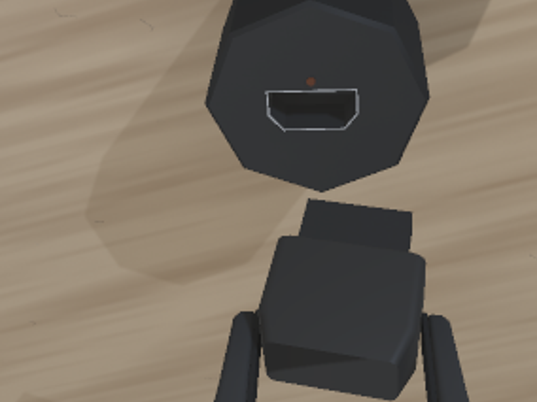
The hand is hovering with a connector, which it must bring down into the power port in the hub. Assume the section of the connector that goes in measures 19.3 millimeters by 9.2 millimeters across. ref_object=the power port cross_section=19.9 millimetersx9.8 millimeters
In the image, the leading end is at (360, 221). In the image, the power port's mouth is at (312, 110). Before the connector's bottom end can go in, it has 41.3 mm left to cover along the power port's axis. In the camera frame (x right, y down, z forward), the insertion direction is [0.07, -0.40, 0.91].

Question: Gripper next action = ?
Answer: Tilt the connector's tail end 9 degrees right and 9 degrees closer to the camera, pivoting on its leading end. Turn it 2 degrees counterclockwise, as seen from its tail end. Move the connector 9.9 mm left and 2.5 mm farther from the camera. Then guide it straight in.

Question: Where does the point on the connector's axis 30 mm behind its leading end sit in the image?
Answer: (331, 363)

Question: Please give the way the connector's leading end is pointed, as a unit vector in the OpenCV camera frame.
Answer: [0.23, -0.53, 0.81]

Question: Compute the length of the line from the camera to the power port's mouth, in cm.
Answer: 21.9 cm

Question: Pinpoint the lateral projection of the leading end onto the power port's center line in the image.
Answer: (306, 230)

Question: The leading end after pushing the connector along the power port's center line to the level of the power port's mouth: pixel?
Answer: (357, 102)
